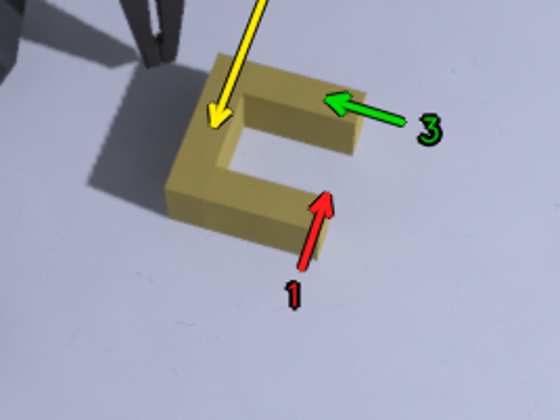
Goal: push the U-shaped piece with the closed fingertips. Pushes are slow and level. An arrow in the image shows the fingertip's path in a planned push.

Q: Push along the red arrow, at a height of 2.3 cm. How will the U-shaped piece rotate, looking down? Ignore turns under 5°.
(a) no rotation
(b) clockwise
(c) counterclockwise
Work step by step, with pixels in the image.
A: The push goes from (301, 267) to (326, 196).
In the image, it goes mostly up.
The center of mass is at (255, 152). Projected to the push's height, it's at (255, 142).
The push's line passes right of the center of mass.
Pushing up, right of the center of mass, turns it counterclockwise.
Answer: c
